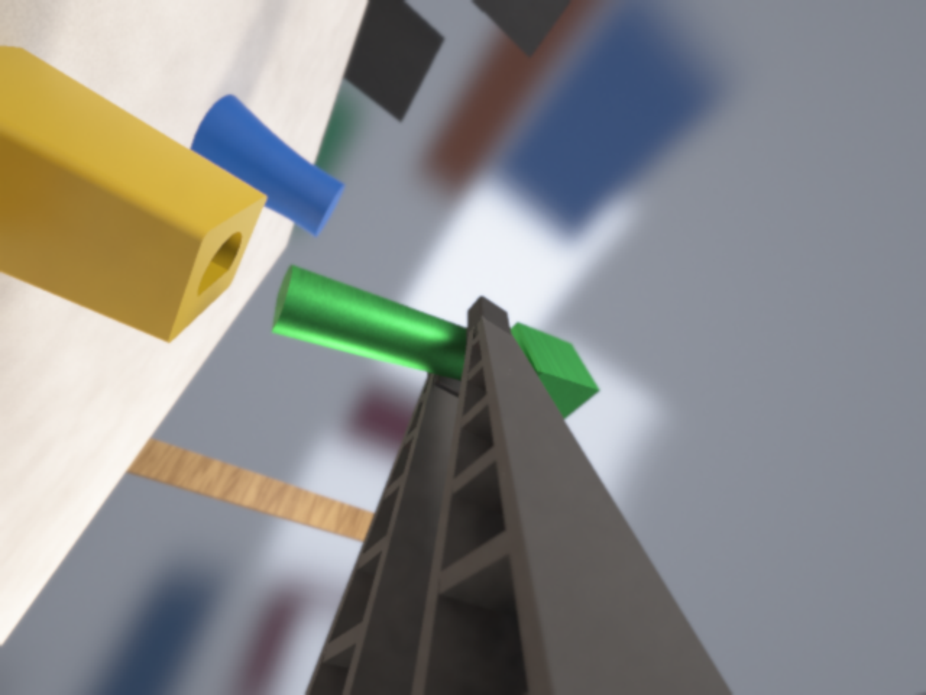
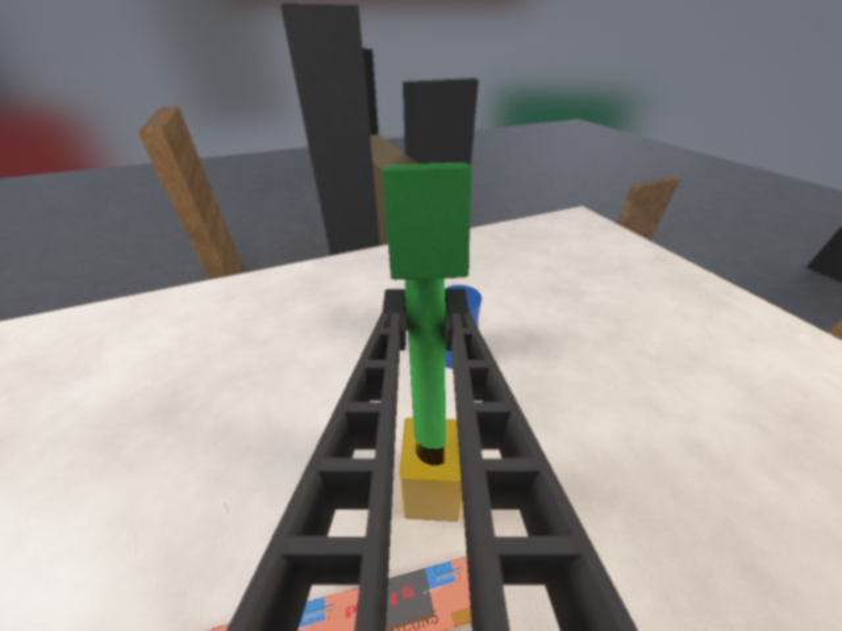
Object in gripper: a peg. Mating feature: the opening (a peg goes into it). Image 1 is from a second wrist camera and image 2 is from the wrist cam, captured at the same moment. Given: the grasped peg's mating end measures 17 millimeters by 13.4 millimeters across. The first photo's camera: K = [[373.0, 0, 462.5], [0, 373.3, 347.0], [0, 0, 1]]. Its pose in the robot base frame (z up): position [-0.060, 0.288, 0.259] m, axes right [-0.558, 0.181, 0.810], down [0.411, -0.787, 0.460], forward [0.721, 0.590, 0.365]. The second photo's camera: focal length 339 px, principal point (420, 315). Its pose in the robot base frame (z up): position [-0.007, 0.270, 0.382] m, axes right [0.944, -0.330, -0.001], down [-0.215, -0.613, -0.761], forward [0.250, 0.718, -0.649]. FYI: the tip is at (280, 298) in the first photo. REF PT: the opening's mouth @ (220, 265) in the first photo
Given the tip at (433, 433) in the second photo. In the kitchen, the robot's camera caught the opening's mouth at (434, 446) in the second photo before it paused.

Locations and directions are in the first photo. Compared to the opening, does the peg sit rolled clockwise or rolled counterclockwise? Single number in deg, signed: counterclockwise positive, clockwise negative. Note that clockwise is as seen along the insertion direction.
+3
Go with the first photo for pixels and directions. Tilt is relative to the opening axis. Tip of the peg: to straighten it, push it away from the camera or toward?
Away
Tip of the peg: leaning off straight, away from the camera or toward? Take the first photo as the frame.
Toward
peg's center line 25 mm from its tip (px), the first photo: (377, 328)
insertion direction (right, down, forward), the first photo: [-0.81, -0.46, -0.37]
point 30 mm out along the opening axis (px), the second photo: (435, 408)
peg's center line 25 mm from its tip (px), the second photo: (432, 384)
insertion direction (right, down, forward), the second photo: [0.00, 0.76, 0.65]
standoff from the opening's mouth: 14.0 mm
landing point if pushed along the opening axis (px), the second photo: (432, 449)
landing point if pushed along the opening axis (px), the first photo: (218, 266)
